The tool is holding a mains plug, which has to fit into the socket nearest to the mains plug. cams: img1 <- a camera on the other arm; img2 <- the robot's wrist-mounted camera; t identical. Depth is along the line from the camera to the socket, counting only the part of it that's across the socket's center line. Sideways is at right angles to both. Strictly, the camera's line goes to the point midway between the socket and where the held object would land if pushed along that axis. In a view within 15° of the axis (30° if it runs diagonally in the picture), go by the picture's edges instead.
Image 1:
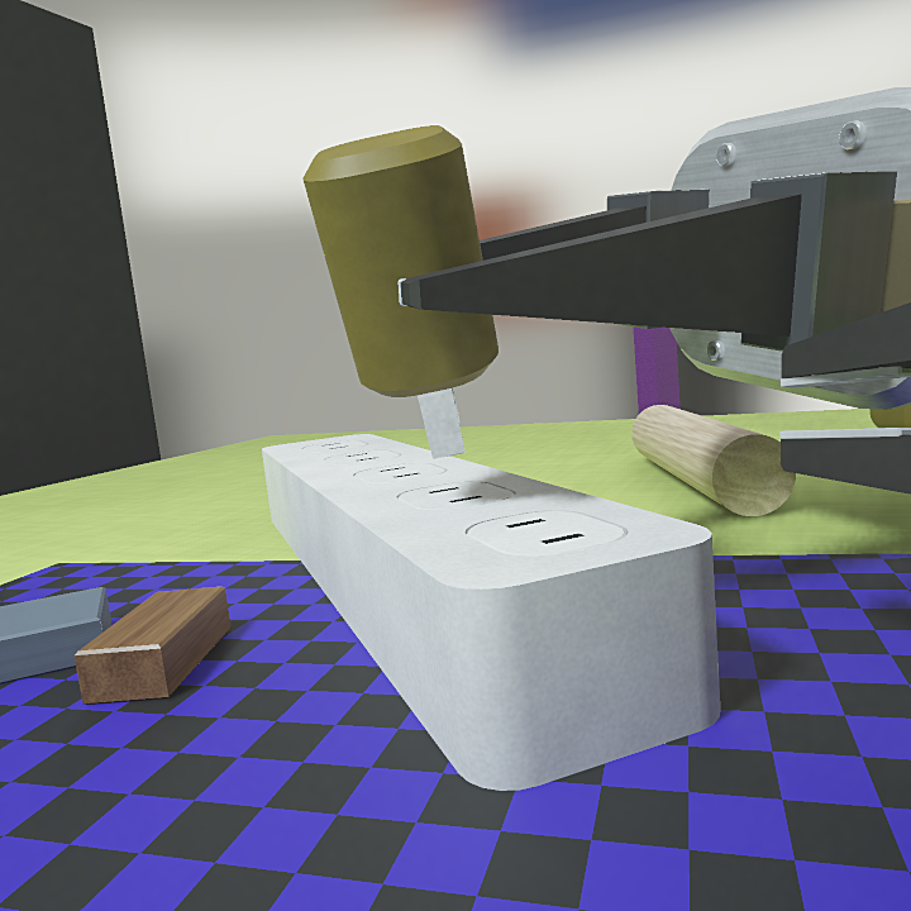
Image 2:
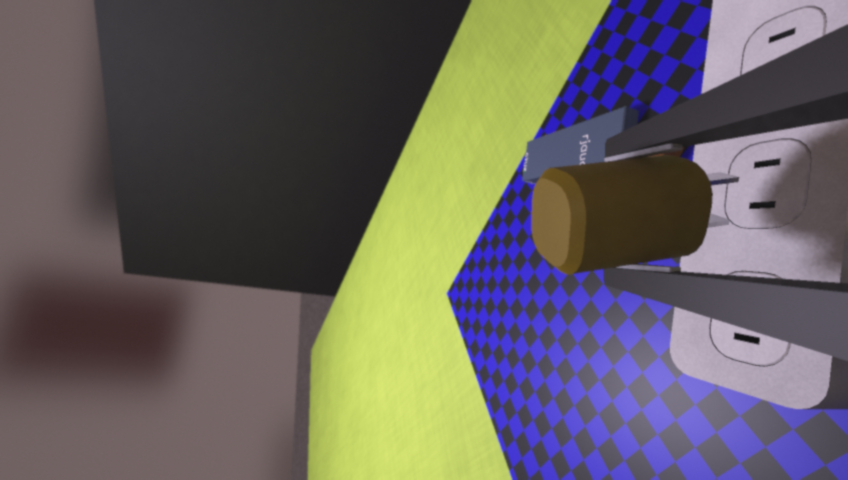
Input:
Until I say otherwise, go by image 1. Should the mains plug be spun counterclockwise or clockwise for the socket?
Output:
Counterclockwise
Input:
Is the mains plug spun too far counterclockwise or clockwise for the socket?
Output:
Clockwise
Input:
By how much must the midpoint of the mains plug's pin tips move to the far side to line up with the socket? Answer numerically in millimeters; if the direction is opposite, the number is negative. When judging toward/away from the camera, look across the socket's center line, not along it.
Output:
7.2
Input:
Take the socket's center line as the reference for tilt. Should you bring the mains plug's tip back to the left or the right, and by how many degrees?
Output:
The left, 6.3°
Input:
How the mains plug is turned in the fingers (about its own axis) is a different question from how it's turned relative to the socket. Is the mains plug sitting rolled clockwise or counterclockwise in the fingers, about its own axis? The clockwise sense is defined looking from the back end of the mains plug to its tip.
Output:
clockwise
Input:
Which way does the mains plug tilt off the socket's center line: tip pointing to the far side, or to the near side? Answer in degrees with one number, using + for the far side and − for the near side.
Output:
20.5
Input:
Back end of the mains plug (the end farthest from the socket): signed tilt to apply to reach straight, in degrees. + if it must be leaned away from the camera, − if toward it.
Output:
20.5°
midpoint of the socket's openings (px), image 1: (454, 494)
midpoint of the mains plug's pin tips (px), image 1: (447, 440)
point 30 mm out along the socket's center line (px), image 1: (439, 351)
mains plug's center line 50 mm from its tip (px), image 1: (387, 178)
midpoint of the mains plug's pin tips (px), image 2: (725, 198)
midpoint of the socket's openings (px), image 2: (764, 184)
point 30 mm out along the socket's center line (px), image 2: (698, 160)
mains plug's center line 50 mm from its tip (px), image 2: (568, 219)
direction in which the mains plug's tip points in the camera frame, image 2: [0.98, -0.13, 0.17]
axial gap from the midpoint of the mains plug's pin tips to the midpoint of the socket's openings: 12.5 mm
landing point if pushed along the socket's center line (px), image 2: (751, 206)
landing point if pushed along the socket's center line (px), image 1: (453, 501)
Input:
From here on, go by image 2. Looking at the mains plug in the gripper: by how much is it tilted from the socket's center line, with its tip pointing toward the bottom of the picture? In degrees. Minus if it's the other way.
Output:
-20.9
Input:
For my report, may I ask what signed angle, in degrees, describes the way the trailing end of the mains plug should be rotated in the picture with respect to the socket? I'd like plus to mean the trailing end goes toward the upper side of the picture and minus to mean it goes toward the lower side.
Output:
+20.9°
